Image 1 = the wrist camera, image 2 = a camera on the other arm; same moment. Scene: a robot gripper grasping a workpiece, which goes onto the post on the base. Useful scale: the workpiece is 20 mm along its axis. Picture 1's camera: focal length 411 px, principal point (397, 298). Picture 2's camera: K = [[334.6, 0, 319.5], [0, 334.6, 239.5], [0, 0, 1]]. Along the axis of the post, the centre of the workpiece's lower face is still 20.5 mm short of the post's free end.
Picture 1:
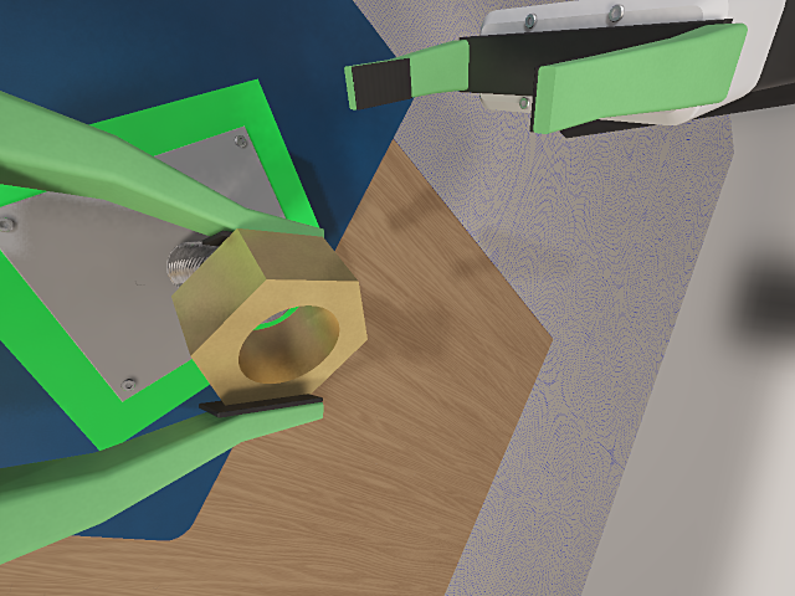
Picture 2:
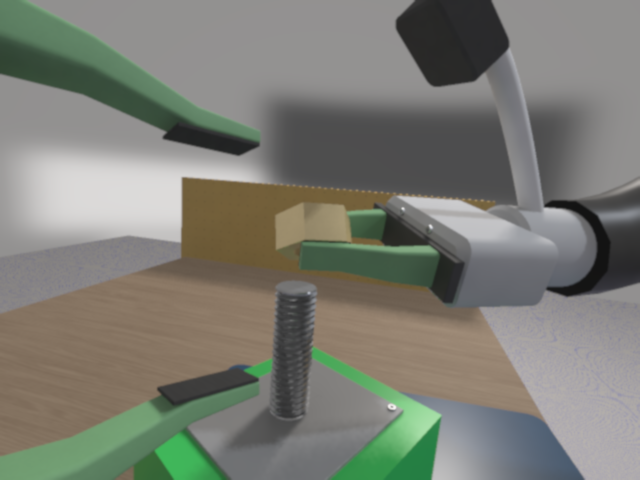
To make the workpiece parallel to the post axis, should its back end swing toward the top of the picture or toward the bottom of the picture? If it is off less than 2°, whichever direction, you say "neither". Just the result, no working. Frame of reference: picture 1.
up

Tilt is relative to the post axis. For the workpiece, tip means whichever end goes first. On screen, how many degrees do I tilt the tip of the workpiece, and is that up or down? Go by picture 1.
28°, down

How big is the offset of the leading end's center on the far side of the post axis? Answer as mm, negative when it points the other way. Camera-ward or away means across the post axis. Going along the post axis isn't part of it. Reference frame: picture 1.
-9
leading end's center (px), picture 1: (263, 294)
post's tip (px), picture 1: (265, 288)
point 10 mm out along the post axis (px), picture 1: (279, 292)
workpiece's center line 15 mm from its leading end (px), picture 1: (284, 331)
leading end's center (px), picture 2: (315, 251)
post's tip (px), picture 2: (296, 286)
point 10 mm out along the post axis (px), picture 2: (297, 269)
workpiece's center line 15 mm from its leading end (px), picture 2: (314, 226)
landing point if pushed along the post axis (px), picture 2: (313, 286)
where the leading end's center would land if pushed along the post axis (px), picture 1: (235, 285)
